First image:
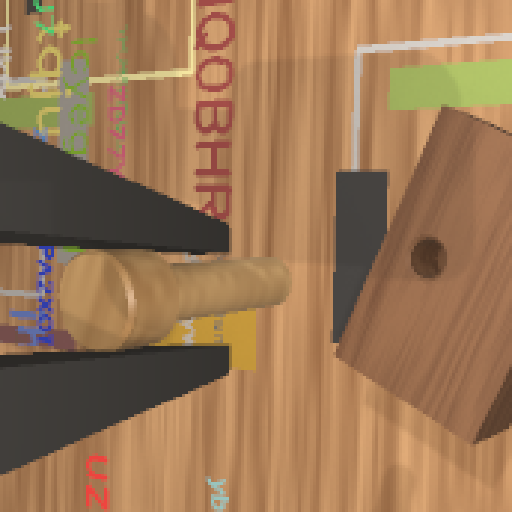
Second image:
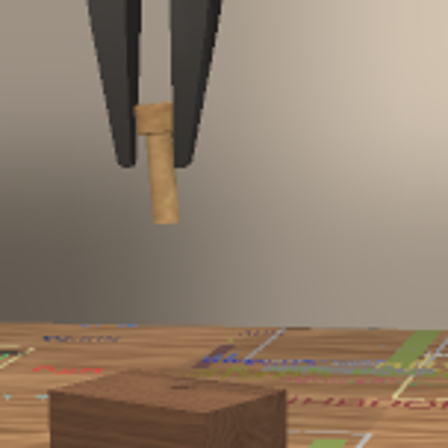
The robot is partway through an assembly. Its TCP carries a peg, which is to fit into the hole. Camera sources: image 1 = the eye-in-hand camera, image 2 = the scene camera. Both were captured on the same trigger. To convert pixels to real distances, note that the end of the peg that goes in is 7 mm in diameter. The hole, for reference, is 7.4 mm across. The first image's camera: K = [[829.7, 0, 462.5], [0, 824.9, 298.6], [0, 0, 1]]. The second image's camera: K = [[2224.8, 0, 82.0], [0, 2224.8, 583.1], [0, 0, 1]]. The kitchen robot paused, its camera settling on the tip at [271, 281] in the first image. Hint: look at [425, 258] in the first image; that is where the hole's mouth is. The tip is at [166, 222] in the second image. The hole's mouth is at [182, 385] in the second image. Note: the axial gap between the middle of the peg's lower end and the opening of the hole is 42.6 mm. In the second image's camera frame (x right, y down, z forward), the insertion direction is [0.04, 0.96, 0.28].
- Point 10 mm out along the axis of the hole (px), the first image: [399, 257]
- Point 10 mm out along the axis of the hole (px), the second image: [181, 347]
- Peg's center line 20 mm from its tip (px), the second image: [159, 144]
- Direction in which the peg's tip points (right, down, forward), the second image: [0.10, 0.96, 0.26]
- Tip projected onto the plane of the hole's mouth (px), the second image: [170, 383]
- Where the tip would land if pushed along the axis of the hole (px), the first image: [415, 278]
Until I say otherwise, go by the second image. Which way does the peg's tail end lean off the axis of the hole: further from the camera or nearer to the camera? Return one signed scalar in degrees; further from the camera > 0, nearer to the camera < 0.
+1
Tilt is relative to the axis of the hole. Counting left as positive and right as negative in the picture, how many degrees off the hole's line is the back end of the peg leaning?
4°
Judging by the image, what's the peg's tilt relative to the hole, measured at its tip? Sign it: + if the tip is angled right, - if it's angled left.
4°
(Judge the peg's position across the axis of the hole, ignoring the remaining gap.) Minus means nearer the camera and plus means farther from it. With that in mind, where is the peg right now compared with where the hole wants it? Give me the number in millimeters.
+2.9 mm
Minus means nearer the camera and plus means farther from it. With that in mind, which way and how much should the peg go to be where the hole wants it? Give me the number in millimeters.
-2.9 mm
